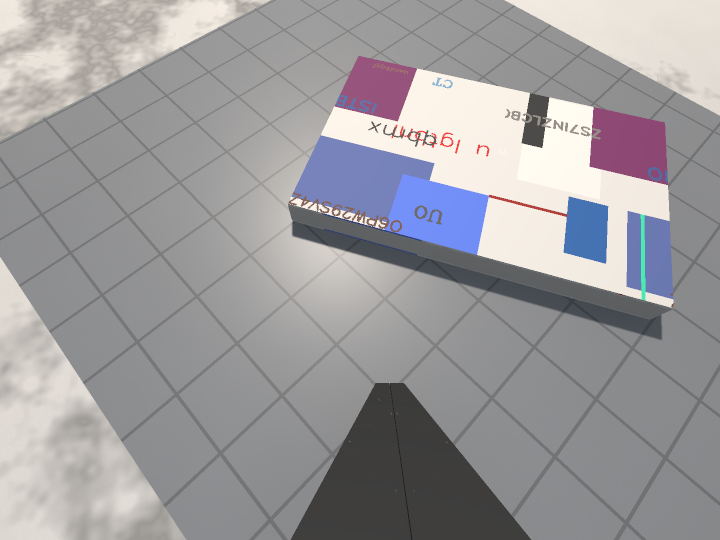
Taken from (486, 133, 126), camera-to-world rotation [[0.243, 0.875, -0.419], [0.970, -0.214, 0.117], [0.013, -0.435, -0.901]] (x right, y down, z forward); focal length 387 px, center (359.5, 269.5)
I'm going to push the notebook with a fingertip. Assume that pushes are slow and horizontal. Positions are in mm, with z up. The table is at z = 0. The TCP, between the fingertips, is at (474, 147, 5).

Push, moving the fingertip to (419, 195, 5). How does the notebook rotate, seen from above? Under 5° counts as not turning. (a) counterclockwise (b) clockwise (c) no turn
c
